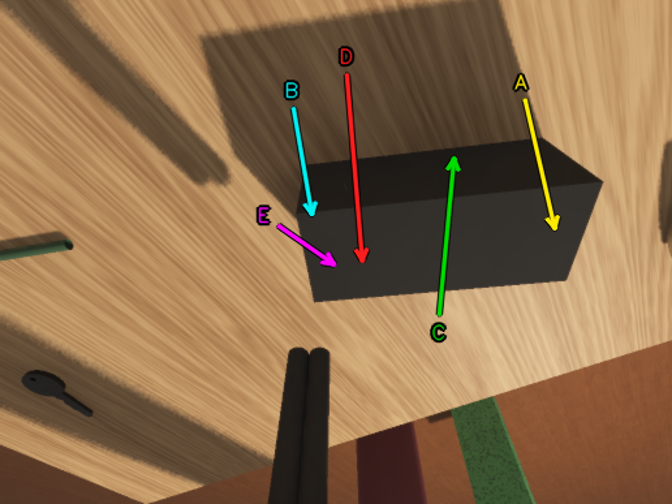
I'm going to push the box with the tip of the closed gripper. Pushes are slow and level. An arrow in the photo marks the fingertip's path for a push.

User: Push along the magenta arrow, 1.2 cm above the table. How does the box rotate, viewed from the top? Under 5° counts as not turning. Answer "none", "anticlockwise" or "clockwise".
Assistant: anticlockwise
